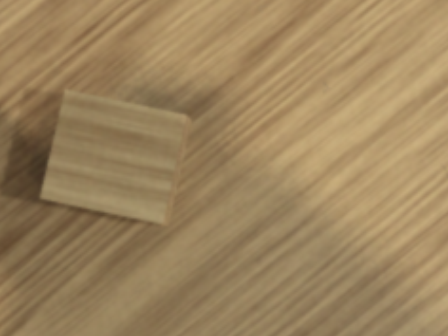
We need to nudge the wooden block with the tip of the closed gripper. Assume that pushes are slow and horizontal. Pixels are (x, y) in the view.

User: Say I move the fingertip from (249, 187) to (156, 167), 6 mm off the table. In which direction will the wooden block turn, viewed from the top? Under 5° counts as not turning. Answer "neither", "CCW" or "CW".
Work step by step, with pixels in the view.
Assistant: In the view, it goes mostly left.
The center of mass is at (117, 158).
The push's line passes through the center of mass.
Pushing left, through the center of mass, slides it with almost no turn.
Answer: neither
